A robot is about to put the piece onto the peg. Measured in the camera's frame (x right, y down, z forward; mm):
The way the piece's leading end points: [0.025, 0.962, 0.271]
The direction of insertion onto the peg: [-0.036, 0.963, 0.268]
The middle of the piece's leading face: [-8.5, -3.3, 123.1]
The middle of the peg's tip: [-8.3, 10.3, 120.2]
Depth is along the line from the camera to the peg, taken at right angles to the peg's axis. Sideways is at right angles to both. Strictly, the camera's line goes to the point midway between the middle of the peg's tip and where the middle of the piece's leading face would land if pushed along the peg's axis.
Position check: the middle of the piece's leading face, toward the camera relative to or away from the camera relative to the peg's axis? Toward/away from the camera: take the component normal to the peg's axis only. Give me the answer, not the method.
away
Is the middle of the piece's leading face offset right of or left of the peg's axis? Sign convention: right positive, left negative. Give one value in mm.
0
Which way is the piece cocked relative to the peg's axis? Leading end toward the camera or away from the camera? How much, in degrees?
0°
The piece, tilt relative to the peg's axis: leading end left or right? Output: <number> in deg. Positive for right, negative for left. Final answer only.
3
